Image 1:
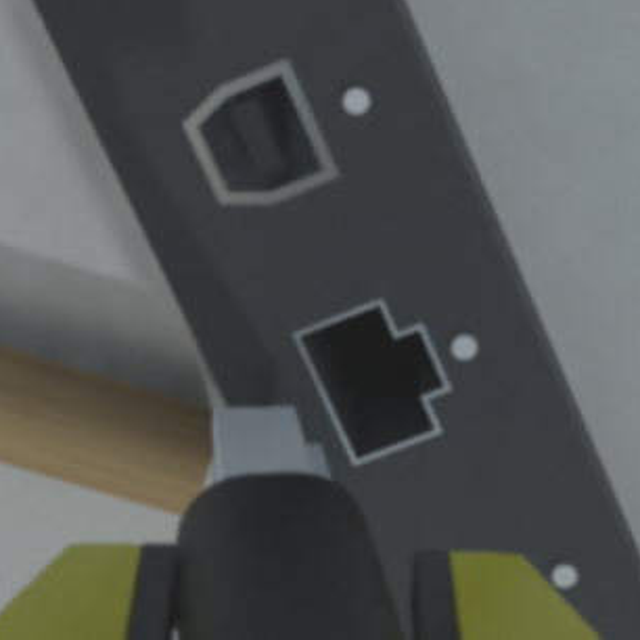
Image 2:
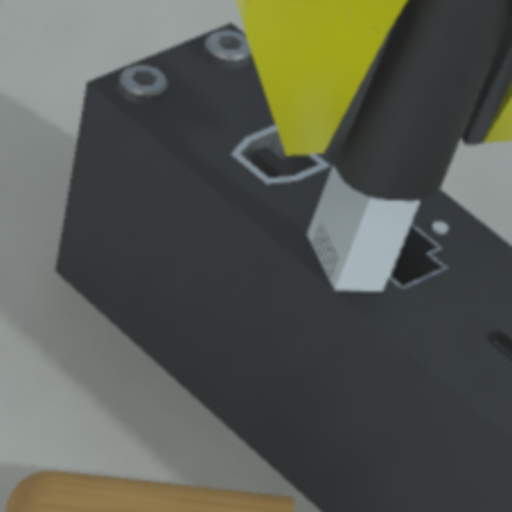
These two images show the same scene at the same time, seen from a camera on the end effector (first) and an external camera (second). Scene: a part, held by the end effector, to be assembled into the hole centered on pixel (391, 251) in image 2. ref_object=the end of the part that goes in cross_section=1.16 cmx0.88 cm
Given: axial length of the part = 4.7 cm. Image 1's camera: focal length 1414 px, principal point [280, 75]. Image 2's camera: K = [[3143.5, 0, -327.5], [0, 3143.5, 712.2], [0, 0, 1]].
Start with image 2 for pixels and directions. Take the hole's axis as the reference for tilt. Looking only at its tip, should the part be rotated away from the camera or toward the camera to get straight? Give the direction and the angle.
Away from the camera, 7°
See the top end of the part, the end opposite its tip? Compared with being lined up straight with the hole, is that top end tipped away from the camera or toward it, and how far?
Away from the camera, 7 degrees.
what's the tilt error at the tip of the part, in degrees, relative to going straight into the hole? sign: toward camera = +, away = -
+7°
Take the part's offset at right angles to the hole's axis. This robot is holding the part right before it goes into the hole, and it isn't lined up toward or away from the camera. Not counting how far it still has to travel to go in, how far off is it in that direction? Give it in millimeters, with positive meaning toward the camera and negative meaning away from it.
+10.0 mm
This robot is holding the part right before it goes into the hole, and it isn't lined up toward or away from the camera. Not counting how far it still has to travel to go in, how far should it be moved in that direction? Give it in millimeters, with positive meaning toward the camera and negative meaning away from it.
-10.0 mm
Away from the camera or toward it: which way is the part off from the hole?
toward
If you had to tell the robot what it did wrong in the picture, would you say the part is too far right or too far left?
I'd say it's too far left.
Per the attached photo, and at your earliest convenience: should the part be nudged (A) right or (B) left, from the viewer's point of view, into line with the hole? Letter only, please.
A
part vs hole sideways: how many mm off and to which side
5.4 mm, left
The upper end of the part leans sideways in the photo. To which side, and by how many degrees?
Right, 6°
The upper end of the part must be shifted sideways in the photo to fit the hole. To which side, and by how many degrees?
Left, 6°
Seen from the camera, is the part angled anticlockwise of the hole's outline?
No
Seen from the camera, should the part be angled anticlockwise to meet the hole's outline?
Yes
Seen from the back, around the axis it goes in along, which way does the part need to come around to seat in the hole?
Counterclockwise
